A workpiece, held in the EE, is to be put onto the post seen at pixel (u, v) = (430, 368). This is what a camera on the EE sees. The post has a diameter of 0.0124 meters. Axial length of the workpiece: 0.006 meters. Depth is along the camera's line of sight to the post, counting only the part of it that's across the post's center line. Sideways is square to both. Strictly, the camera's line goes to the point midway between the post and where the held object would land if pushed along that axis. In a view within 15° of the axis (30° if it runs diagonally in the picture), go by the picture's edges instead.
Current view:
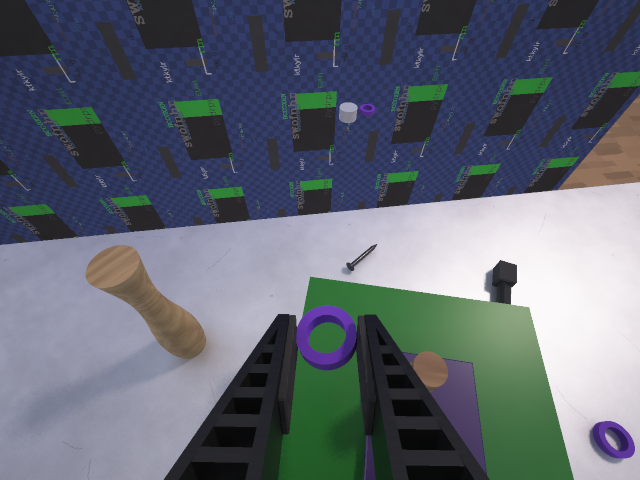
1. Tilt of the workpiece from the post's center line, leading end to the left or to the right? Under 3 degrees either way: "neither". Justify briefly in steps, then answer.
Leading end at (327, 340)
10 mm back along its center line: (324, 328)
If it were straight, that would be at (328, 330)
The difference has a component of 4.4 px to the left
At about 3.01 px/mm, that's 4.4 / 3.01 = 1.5 mm
Its rear end leans asin(1.5 / 10) = 9° that way, so its leading end points to the right
So: Right

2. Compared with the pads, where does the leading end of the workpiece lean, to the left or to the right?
Right

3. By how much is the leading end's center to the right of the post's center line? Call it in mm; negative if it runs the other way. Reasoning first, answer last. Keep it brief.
Leading end at (327, 340), post at (430, 368)
Gap along the axis ≈ 8.0 mm
Pushed straight on, it lands at (327, 347)
Its miss has a component of 101.3 px to the left
Scale that way ≈ 2.86 px/mm
Offset = 101.3 / 2.86 = 35.4 mm
So: -35.4

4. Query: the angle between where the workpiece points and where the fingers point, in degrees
70 degrees

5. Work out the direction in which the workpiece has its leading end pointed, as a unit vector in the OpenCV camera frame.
[0.12, 0.64, 0.76]
